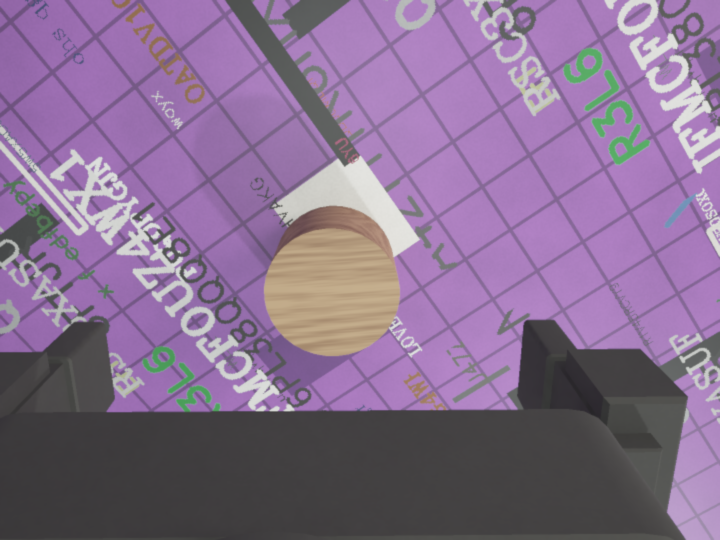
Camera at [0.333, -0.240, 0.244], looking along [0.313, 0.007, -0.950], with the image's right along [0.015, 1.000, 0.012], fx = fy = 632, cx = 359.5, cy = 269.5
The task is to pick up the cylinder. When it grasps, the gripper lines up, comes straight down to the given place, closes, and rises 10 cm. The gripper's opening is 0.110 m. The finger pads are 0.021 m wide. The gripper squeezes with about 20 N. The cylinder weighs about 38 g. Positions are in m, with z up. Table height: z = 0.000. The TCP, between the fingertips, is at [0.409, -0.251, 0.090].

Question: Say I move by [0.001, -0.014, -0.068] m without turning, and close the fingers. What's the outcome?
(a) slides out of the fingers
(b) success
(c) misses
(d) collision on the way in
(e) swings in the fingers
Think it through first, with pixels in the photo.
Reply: Open fingertips: [141, 283] and [437, 282]
Their height above the table: 0.022 m
Way in: clear.
The fingers overlap it by 0.014 m from their tips.
Width at the pads: 0.047 m
Once gripped, the pads press on it head-on.
Weight: about 38 g
Center of mass: [333, 277], 0.000 m horizontally from the middle of where it's gripped
The pads can hold that.
Answer: b
